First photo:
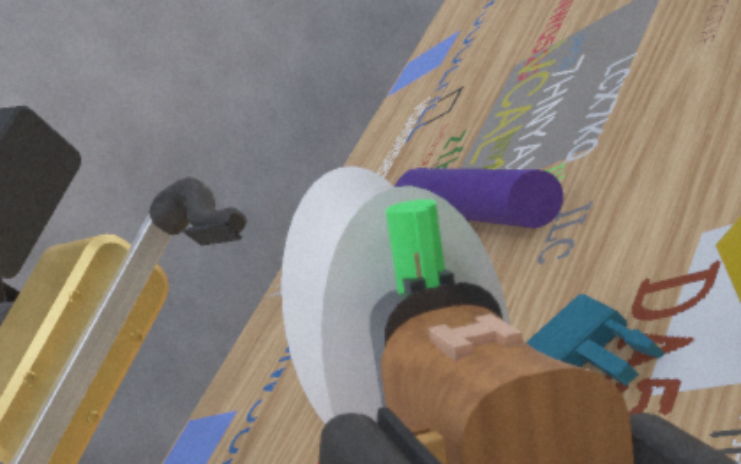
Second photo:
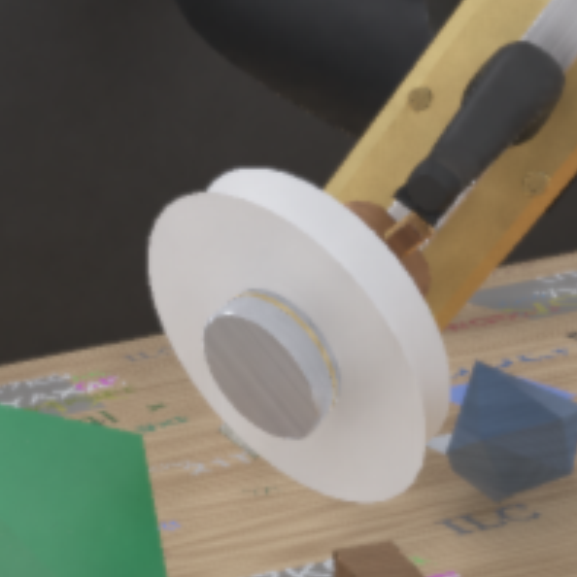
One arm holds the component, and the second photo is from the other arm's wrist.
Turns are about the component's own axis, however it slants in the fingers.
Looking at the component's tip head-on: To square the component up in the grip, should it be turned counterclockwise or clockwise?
Counterclockwise
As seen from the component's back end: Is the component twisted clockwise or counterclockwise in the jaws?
Counterclockwise
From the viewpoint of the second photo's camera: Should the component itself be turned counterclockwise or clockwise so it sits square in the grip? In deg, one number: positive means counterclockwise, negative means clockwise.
13.5
